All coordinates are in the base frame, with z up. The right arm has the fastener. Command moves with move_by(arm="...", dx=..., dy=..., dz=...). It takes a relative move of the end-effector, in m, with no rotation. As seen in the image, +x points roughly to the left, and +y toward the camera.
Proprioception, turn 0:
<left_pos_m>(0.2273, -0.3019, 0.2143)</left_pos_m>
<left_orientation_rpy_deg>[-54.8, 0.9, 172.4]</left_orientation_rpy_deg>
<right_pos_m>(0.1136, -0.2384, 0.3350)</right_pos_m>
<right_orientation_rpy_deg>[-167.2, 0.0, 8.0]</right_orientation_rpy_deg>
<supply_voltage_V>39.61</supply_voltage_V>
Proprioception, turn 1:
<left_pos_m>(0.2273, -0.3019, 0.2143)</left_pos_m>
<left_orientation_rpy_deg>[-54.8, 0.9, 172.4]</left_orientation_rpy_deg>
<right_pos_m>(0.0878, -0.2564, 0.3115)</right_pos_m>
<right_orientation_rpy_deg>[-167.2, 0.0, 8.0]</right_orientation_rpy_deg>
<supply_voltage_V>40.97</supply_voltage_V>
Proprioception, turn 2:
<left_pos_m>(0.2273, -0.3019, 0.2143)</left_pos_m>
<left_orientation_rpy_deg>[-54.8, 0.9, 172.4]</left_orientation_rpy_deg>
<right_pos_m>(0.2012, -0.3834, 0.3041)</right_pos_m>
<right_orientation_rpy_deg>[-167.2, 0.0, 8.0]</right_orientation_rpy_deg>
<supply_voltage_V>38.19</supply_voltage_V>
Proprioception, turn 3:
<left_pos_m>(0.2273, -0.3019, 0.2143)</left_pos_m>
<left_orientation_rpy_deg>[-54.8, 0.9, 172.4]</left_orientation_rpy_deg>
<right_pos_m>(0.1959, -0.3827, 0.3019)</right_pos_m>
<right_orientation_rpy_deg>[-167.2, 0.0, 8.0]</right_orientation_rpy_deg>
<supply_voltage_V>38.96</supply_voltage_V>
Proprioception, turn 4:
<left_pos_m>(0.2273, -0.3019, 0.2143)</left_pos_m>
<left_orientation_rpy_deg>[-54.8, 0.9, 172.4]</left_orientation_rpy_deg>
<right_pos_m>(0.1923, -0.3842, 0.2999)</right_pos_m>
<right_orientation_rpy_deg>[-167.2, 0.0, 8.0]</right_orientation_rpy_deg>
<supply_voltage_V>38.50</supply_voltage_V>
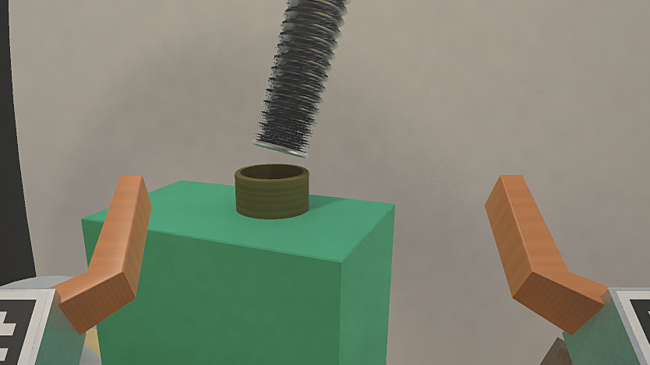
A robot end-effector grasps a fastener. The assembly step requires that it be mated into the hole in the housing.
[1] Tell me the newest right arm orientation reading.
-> [-167.2, 0.0, 8.0]
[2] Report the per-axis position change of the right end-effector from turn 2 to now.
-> (-0.0089, -0.0008, -0.0042)
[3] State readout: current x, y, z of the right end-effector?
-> (0.1923, -0.3842, 0.2999)
